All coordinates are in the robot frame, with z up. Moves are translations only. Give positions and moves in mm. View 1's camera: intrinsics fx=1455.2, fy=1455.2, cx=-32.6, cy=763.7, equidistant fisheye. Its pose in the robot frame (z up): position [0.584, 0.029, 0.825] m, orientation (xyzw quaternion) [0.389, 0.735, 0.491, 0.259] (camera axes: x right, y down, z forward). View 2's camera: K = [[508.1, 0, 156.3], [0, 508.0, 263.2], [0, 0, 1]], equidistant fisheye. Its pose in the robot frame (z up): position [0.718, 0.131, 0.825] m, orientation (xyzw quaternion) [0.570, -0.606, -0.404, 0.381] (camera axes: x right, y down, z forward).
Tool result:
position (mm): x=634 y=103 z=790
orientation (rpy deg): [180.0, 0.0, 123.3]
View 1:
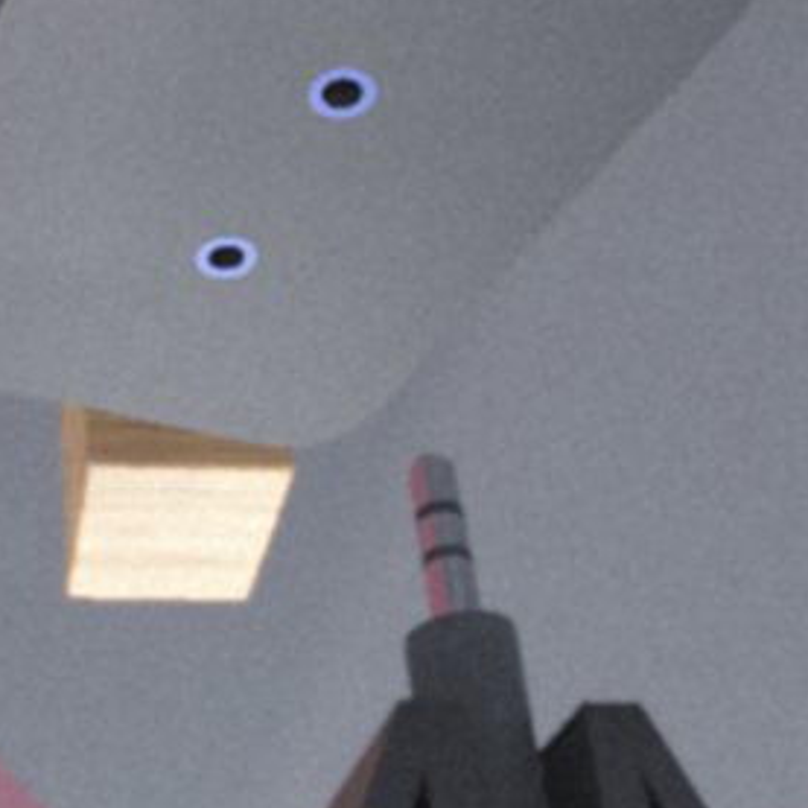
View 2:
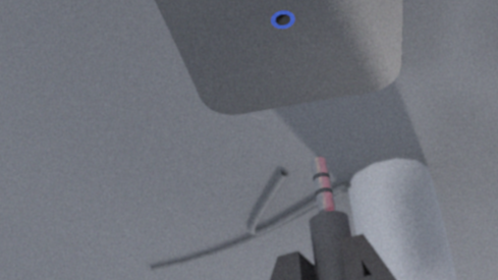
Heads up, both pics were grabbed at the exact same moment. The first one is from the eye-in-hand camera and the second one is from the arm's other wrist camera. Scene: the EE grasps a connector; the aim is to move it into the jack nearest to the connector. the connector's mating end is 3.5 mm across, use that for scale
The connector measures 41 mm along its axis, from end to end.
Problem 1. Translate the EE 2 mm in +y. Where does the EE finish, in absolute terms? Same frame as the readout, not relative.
x=634 y=105 z=790
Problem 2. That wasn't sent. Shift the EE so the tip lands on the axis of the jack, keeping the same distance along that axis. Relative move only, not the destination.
x=2 y=1 z=0
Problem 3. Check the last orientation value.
[180.0, 0.0, 123.3]
